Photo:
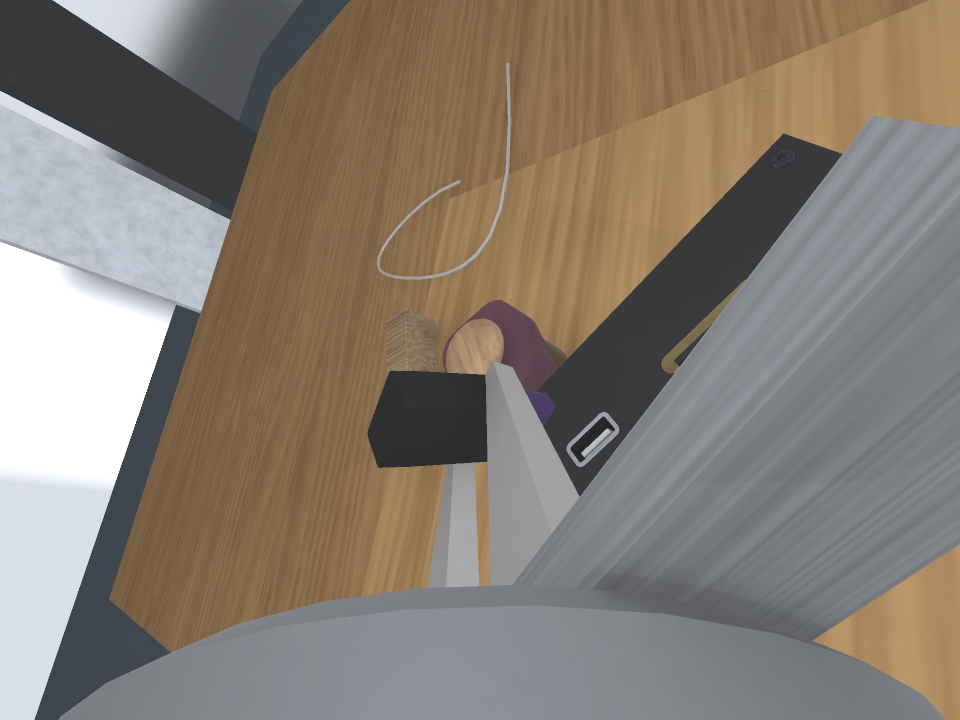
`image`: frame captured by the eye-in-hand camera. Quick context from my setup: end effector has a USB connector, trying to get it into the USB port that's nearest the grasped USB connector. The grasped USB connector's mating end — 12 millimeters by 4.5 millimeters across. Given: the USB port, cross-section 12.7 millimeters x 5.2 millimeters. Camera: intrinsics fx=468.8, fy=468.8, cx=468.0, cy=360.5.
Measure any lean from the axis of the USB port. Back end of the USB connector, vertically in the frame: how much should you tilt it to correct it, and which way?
16.6°, up
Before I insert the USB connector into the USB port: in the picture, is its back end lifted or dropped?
Dropped
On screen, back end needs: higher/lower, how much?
Higher, 16.6°
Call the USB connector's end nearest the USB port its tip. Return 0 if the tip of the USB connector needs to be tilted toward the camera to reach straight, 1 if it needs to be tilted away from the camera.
1
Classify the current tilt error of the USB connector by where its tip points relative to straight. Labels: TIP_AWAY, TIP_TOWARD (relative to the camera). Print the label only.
TIP_TOWARD
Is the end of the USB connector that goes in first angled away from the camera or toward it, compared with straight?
toward
